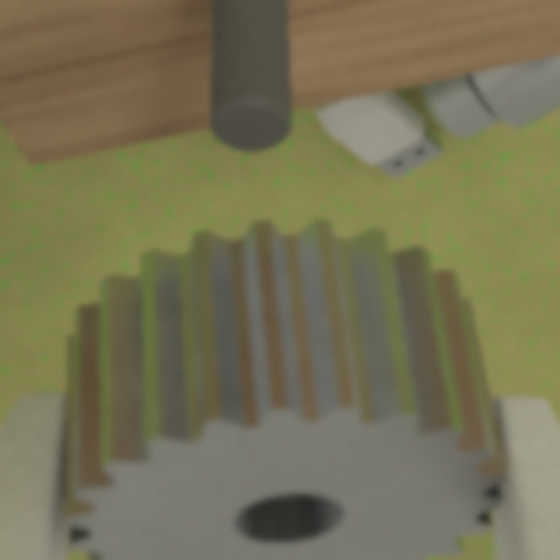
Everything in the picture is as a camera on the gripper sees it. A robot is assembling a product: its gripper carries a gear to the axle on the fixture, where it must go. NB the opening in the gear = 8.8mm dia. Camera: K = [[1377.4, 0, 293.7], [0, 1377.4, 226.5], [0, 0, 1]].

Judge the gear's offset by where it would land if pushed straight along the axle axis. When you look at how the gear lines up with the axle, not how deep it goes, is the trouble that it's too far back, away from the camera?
No
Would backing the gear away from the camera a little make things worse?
No
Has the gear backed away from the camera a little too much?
No
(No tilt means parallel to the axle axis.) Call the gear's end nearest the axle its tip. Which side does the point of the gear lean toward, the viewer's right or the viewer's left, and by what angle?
The viewer's left, 4°
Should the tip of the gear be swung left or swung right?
It should be swung right.
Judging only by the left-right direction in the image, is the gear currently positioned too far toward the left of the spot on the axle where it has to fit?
No
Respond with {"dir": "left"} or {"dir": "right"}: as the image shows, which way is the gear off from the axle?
{"dir": "right"}
